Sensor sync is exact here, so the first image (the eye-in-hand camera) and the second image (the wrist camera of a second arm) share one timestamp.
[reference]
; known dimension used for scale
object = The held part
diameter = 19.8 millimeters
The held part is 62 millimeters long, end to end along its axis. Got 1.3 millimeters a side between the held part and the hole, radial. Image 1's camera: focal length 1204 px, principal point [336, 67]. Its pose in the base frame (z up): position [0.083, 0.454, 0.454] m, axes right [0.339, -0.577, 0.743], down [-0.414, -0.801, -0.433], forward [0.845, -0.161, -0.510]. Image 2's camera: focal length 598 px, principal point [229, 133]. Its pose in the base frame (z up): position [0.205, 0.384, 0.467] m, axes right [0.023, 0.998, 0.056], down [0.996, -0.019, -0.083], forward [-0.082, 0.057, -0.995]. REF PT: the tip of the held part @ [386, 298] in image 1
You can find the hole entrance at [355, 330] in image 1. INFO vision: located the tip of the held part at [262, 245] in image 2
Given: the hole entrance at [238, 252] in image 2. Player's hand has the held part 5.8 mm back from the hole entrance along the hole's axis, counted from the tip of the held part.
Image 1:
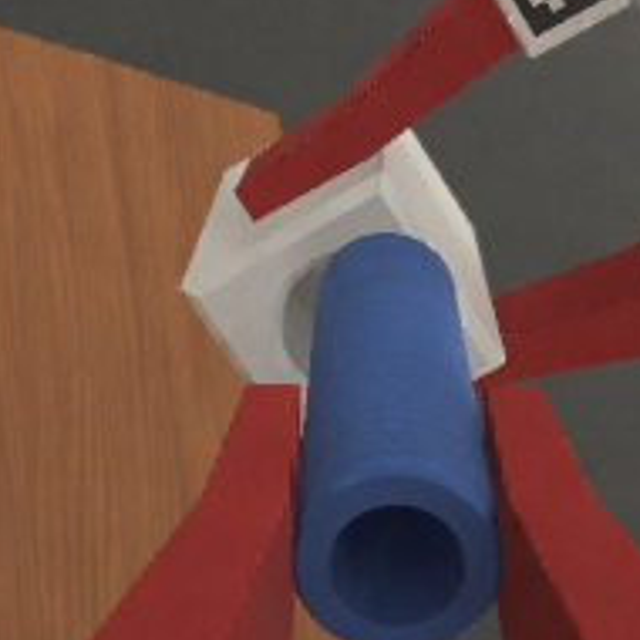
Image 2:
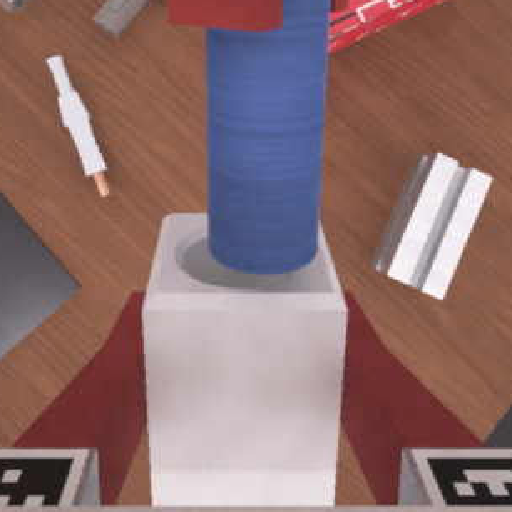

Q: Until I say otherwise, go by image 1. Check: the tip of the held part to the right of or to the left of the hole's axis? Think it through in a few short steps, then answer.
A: Tip at [386, 298], hole at [355, 330]
Gap along the axis ≈ 5.8 mm
Pushed straight in, it lands at [385, 282]
Its miss has a component of 30.5 px right
Scale that way ≈ 6.77 px/mm
Offset = 30.5 / 6.77 = 4.5 mm
Answer: Right
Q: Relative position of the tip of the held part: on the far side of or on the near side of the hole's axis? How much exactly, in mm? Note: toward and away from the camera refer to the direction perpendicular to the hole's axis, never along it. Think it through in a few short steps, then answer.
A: Image 1: tip at [386, 298], hole at [355, 330]
Image 2: tip at [262, 245], hole at [238, 252]
Let g be the gap along the axis, d the offset away from image 1's camera, and s the offset to the right in image 1
s ≈ 4.5 mm
In image 1 it looks -4.6 mm out along the axis: 0.42 g + 0.91 d - 0.03 s = -4.6
In image 2 it looks 1.2 mm out along the axis: 0.87 g + 0.25 d - 0.42 s = 1.2
Solving: g = 5.7 mm, d = -7.5 mm
Answer: 7.5 mm to the near side
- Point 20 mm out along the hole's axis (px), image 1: [354, 395]
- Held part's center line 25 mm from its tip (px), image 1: [389, 380]
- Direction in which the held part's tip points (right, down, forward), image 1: [0.02, -0.21, 0.98]
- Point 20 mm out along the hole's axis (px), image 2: [239, 157]
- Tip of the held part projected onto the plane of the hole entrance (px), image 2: [262, 273]
